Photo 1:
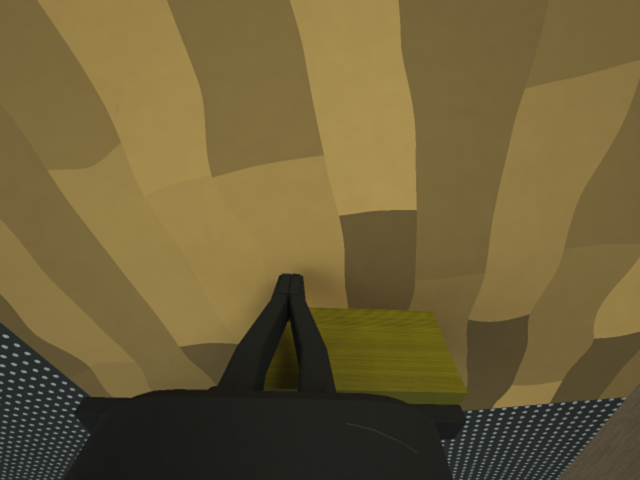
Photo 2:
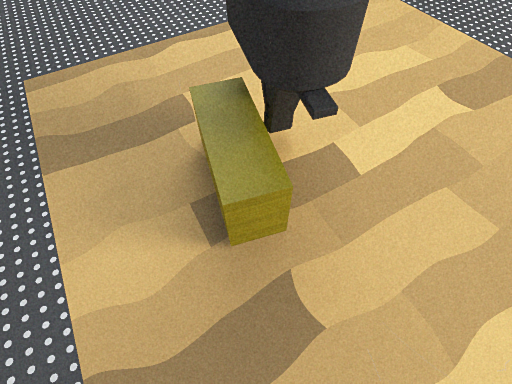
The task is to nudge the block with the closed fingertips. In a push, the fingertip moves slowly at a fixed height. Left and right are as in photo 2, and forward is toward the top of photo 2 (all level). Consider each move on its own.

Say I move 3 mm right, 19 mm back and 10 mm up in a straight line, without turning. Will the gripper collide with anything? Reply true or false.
false

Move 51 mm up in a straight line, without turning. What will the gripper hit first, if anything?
Nothing

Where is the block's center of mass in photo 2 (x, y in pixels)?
(236, 157)

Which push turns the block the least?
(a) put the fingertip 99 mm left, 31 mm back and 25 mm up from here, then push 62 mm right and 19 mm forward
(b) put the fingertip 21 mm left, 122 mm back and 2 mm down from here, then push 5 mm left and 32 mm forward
(b)

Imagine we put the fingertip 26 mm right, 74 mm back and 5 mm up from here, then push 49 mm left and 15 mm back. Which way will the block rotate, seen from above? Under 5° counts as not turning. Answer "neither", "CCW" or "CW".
CW

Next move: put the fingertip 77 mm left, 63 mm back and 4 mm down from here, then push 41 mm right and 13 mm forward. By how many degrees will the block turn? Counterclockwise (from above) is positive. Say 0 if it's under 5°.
0

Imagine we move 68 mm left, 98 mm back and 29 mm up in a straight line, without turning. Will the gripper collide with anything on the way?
Yes.

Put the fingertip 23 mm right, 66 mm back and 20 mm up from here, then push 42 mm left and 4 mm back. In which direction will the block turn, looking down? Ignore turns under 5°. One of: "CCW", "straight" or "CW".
CW

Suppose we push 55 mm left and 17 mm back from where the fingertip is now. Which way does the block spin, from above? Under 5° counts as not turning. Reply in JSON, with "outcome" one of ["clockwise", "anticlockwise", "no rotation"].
{"outcome": "anticlockwise"}

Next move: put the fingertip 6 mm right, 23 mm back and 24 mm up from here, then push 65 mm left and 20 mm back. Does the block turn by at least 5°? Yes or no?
Yes
